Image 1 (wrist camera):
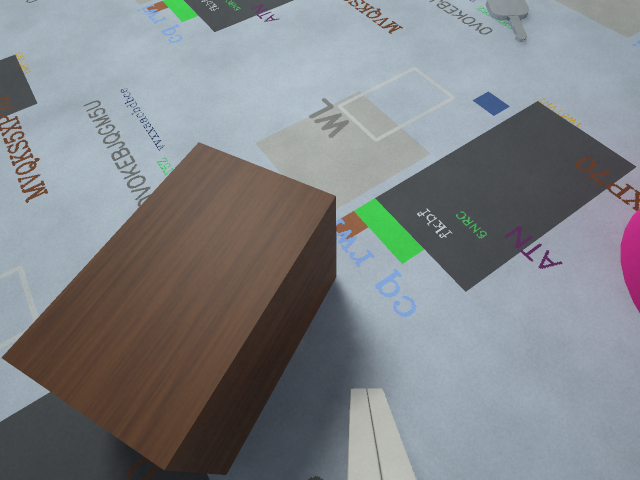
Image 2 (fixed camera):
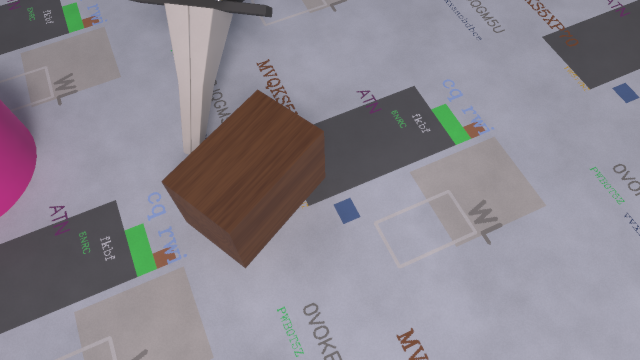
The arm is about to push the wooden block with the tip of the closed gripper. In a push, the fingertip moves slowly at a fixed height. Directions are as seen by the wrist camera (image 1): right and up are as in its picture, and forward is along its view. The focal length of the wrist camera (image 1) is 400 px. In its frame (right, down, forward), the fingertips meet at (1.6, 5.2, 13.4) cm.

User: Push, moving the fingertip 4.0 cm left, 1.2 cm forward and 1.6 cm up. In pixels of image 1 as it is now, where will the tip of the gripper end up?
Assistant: (252, 339)

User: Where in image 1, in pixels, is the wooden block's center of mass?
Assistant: (212, 306)

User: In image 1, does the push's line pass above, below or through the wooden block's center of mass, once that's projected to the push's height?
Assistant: Through it

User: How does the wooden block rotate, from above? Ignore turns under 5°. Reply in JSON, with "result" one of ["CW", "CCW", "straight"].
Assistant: {"result": "straight"}

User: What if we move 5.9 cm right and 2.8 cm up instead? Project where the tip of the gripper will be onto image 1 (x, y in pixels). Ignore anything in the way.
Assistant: (541, 313)
